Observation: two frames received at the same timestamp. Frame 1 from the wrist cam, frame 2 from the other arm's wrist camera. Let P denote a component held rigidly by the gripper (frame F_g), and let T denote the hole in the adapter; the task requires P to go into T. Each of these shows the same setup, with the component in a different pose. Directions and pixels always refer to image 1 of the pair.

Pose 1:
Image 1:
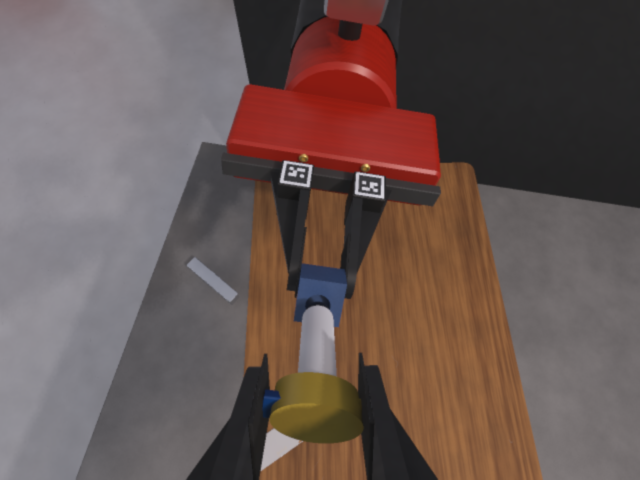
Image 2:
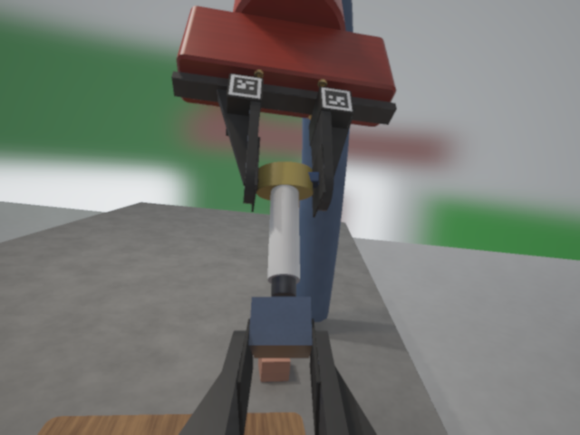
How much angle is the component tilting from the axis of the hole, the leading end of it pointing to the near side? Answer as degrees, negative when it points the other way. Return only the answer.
0
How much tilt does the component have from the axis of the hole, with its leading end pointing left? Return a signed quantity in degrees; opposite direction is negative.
0
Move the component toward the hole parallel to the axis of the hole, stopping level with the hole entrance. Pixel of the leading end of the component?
(317,306)
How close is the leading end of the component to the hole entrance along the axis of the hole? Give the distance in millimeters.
4 mm

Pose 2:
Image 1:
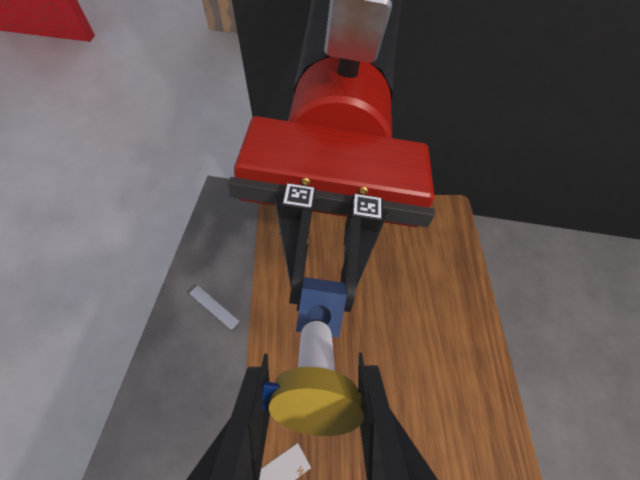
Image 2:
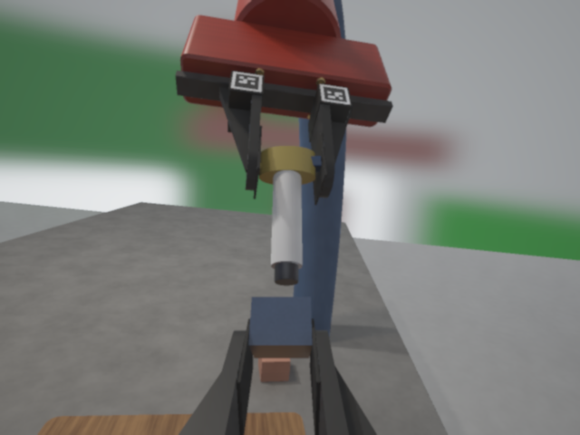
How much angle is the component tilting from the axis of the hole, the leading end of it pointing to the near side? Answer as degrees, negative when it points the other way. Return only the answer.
-6
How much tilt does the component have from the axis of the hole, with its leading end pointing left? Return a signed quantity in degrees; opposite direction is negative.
1
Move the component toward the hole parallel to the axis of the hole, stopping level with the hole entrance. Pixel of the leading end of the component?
(316,319)
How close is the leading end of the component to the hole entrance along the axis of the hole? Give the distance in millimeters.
11 mm

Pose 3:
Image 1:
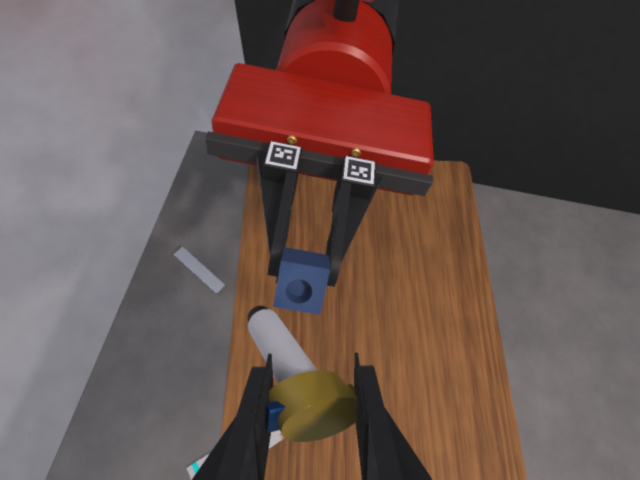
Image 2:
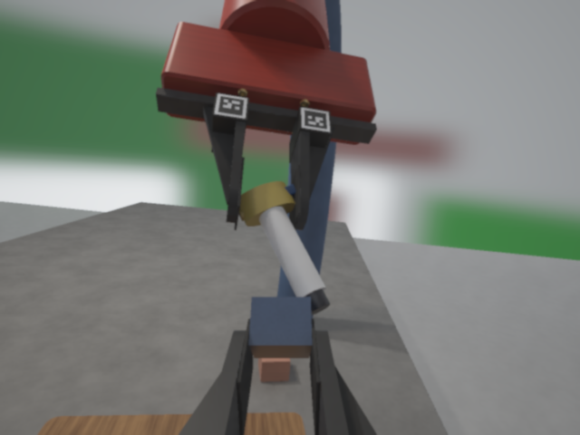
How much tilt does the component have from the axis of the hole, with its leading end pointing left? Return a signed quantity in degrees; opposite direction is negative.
25
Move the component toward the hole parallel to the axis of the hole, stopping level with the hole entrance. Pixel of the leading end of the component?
(259,311)
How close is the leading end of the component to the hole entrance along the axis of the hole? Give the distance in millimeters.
3 mm

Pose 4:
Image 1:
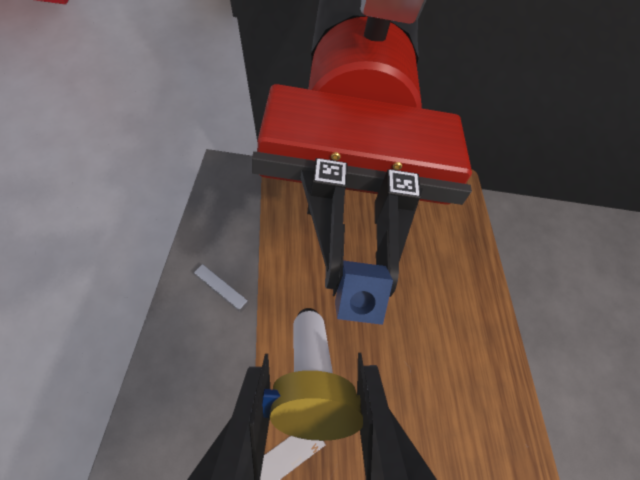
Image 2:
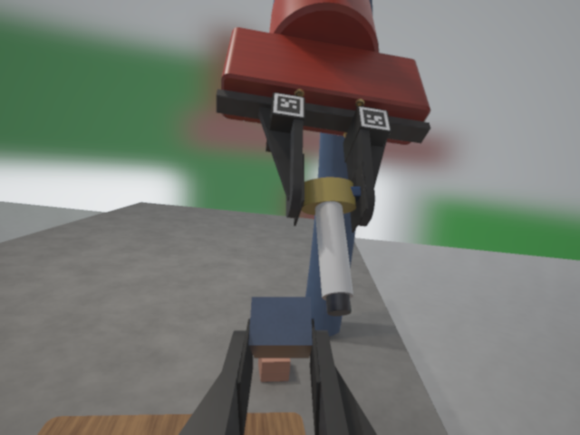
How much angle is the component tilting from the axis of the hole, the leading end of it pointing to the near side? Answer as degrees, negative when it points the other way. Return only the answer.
-2
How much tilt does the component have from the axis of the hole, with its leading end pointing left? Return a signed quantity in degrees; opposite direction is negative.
3
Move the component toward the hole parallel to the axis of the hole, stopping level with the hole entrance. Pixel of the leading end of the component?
(308,316)
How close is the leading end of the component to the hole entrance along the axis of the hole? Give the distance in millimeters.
1 mm

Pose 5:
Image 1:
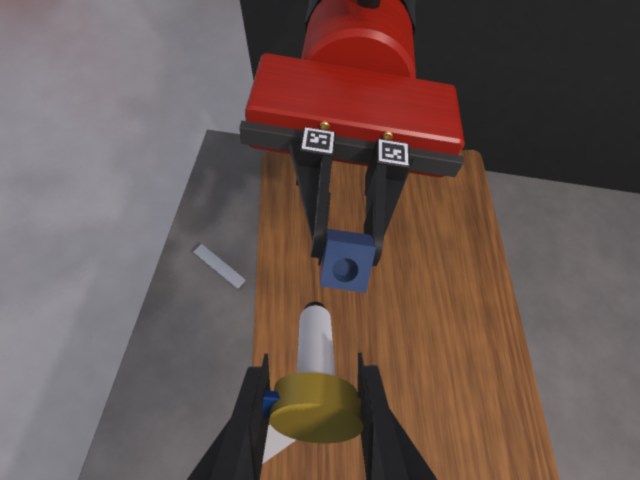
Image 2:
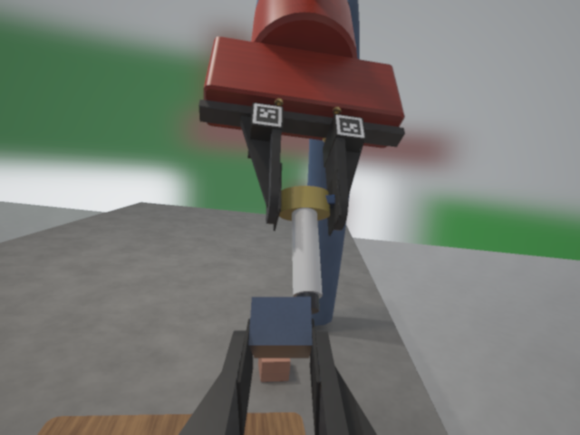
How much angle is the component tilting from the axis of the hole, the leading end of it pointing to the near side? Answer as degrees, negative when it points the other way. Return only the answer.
0
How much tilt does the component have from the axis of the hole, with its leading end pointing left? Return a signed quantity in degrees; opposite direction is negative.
1
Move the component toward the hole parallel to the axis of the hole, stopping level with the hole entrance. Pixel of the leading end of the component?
(315,305)
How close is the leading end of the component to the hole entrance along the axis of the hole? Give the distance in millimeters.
5 mm
